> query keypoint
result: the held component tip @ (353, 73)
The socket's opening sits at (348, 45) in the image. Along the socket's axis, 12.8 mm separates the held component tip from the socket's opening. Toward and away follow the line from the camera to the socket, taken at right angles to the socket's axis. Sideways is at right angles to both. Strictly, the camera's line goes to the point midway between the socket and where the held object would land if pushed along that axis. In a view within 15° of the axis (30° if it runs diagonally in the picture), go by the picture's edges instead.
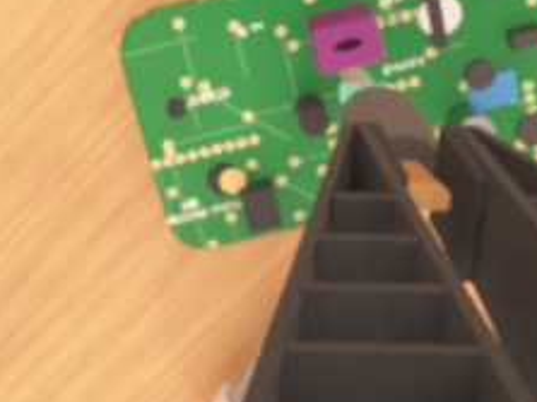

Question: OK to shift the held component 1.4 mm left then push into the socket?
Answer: No. That move goes the wrong way. Turn the held component 17 deg counterclockwise, as seen from its tail end. Move the held component 1.4 mm right. Then slide it straight in.
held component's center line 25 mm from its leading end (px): (382, 128)
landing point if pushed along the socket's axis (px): (341, 50)
